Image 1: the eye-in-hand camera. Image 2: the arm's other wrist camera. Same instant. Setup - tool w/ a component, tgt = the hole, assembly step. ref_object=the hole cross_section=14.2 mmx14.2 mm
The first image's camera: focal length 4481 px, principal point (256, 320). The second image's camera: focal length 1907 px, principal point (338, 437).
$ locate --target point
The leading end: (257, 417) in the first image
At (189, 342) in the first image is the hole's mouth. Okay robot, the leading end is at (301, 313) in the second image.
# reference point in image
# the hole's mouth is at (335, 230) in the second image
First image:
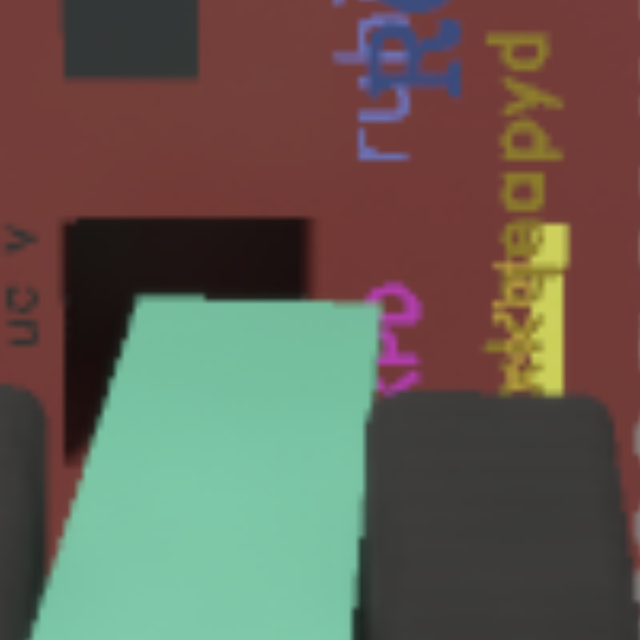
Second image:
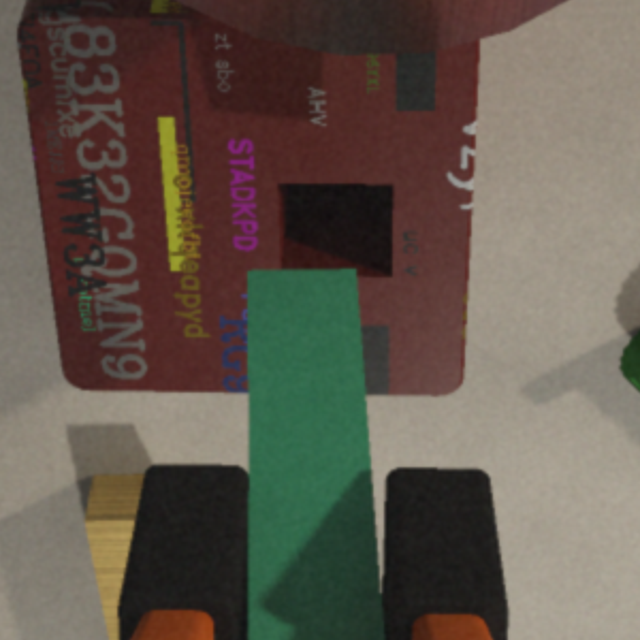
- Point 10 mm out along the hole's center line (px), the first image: (190, 382)
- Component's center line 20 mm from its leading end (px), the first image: (238, 522)
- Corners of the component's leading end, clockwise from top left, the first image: (139, 297), (380, 303), (375, 535), (137, 529)
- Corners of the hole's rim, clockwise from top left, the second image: (277, 182), (393, 184), (392, 277), (280, 275)
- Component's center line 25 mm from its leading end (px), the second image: (307, 452)
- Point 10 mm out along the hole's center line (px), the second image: (333, 279)
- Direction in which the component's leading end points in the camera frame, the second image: [-0.04, -0.65, 0.76]
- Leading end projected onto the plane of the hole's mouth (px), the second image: (308, 228)
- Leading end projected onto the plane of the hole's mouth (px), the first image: (250, 347)
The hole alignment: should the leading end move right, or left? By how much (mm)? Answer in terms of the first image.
3 mm left
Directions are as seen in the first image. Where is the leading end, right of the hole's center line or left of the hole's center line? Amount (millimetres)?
3 mm right
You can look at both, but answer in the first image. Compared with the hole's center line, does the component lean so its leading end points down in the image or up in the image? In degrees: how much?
1° up
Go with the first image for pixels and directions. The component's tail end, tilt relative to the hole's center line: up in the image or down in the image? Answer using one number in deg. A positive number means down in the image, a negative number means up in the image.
1
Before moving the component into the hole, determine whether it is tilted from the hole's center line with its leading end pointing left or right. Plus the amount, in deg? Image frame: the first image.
4° right
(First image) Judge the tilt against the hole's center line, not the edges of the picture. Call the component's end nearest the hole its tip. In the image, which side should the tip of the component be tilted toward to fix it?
Left
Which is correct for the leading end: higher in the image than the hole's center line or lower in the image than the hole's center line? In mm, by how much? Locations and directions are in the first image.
0 mm
